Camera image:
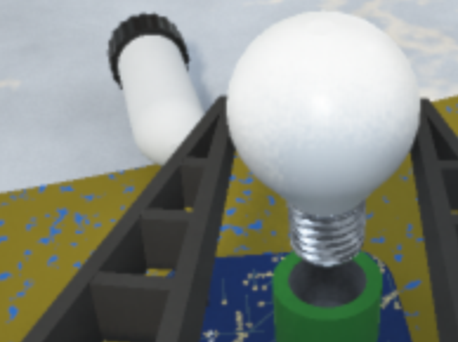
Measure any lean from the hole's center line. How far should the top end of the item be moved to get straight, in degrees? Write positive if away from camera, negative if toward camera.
+7°
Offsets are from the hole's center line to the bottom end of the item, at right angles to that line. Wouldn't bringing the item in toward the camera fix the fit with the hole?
Yes
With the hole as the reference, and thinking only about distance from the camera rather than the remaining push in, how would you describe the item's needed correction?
Closer to the camera
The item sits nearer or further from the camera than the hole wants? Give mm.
Further, 2.4 mm.
